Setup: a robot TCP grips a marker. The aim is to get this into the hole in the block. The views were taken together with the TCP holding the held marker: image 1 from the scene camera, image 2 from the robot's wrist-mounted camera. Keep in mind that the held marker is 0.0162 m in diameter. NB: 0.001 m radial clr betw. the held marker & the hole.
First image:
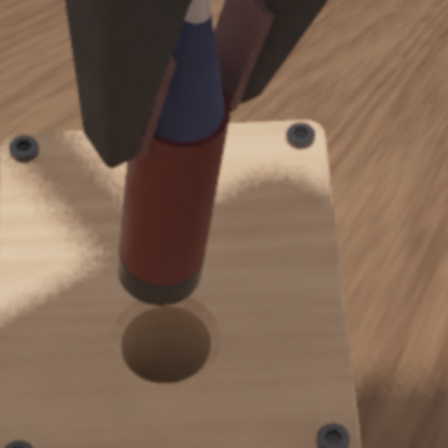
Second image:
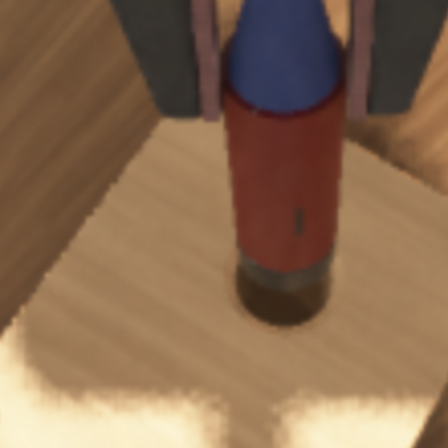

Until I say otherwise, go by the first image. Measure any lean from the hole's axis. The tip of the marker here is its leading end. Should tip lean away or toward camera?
toward

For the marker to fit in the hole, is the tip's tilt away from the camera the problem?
Yes

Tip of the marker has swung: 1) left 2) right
1

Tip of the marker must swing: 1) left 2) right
2

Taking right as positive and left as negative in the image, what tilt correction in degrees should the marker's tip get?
6°

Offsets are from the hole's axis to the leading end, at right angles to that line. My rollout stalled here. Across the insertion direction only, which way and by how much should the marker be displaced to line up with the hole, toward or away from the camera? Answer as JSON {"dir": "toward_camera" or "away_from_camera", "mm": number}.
{"dir": "toward_camera", "mm": 2.3}

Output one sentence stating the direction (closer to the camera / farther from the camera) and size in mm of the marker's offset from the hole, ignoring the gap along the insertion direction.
The marker is 2.3 mm farther from the camera.
